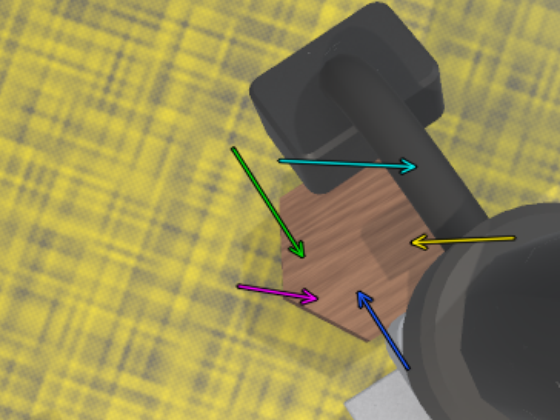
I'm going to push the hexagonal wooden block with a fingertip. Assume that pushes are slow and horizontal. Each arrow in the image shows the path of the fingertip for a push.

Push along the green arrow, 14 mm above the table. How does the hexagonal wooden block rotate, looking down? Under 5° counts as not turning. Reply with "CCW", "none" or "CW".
CCW
